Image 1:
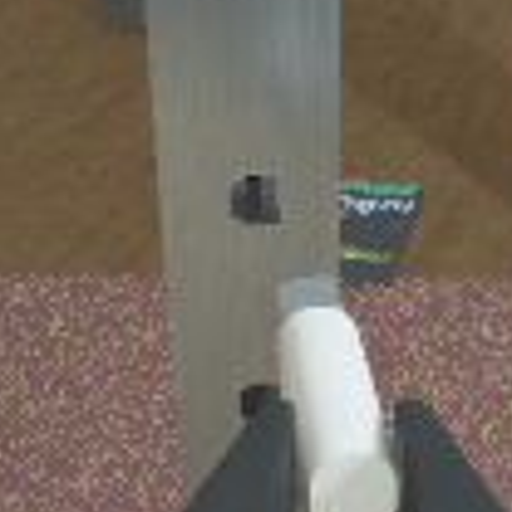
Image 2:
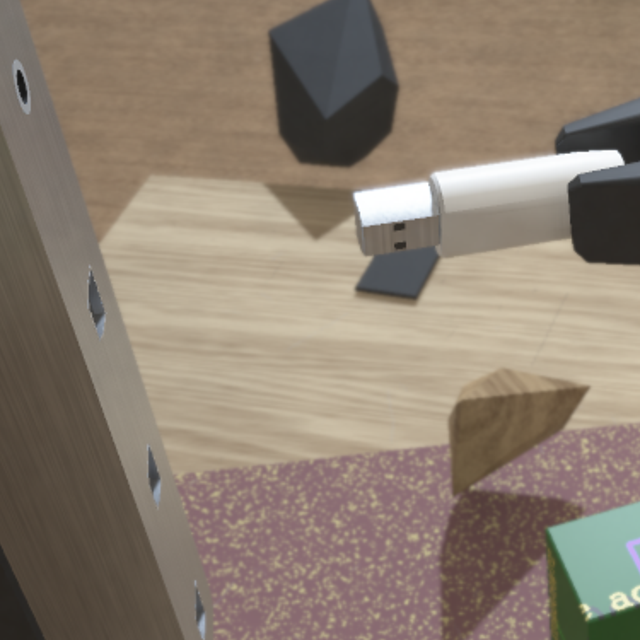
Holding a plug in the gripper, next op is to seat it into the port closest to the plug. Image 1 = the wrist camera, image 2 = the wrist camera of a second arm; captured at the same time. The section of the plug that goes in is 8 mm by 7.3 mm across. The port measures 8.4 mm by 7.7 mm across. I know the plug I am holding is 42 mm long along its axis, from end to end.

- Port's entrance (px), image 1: (253, 200)
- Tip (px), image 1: (304, 303)
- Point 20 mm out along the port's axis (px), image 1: (255, 256)
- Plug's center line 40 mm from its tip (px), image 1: (350, 491)
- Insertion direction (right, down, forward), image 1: [-0.07, -0.55, 0.83]
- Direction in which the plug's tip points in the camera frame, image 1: [-0.14, -0.59, 0.79]
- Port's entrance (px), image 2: (96, 307)
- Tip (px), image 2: (358, 228)
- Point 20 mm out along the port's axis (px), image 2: (233, 285)
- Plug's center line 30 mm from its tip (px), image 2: (546, 199)
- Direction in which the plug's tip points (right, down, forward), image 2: [-0.96, 0.16, -0.22]
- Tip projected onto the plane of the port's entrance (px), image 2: (94, 269)
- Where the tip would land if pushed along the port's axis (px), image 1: (293, 184)
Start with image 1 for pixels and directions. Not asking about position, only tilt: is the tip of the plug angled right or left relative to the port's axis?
Left
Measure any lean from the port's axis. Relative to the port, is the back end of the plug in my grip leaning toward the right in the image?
Yes
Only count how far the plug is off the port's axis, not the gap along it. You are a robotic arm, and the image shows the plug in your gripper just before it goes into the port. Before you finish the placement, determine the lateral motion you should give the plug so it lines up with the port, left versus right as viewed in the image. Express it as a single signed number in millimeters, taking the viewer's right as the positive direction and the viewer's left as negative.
-6 mm
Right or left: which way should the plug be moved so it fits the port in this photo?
left
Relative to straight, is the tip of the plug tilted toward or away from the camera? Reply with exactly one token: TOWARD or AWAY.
TOWARD
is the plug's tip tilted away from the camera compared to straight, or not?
no
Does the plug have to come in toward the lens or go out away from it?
out
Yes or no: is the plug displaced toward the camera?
Yes
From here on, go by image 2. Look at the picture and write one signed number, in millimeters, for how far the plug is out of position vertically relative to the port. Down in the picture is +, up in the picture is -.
-6 mm
